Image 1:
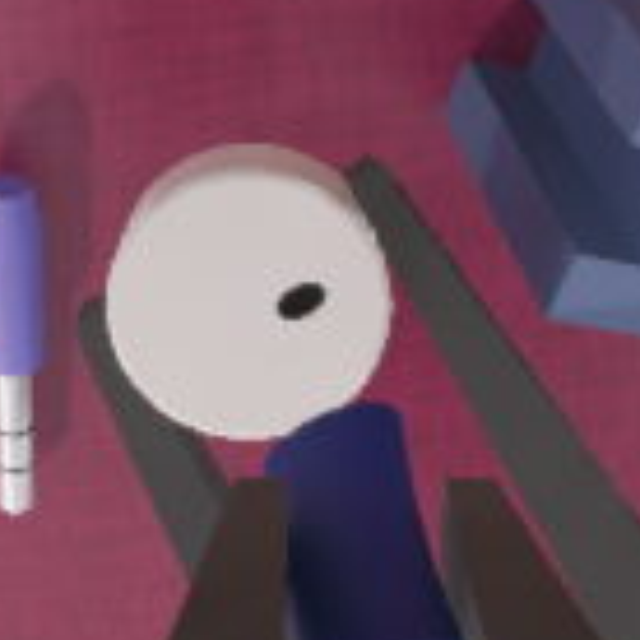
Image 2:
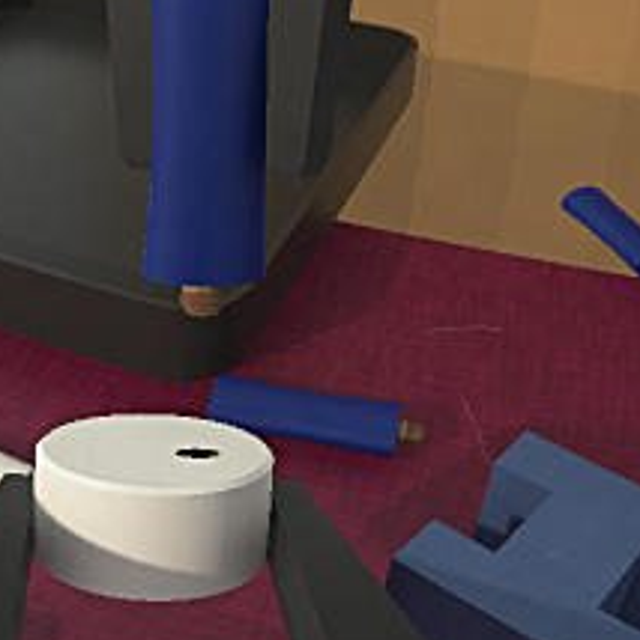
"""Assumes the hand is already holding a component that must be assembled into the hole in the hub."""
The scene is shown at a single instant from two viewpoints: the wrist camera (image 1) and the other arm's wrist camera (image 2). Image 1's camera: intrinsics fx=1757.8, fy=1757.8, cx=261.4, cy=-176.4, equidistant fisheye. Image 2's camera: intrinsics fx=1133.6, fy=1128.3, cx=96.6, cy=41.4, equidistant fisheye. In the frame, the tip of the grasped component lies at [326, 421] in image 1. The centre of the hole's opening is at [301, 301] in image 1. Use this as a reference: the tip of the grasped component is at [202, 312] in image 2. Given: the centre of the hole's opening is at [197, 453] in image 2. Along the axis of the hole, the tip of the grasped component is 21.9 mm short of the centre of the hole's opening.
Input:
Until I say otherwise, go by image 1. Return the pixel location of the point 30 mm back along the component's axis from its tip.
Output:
[362, 592]
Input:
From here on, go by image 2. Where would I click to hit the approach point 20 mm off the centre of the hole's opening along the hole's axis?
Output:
[204, 314]
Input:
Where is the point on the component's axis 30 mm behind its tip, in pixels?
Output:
[212, 86]
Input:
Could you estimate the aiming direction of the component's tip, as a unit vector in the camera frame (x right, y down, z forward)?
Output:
[-0.02, 0.98, 0.20]
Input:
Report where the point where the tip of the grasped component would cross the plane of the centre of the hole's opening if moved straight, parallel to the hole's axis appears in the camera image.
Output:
[194, 471]
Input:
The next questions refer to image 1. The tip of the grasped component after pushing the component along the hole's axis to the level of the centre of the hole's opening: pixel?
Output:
[322, 356]
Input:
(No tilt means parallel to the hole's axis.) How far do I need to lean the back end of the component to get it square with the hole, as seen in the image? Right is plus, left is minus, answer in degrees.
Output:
-5°
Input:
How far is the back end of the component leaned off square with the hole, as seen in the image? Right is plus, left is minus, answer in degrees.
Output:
5°
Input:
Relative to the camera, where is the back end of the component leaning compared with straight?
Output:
Away from the camera
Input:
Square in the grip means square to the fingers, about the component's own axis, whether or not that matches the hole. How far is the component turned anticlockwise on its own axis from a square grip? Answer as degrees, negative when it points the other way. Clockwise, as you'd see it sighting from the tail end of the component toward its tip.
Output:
+31
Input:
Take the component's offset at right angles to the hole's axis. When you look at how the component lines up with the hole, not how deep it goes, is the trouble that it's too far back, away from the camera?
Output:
Yes
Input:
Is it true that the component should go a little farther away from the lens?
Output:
No
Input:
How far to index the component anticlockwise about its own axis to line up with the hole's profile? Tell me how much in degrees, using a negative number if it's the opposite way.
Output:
-3
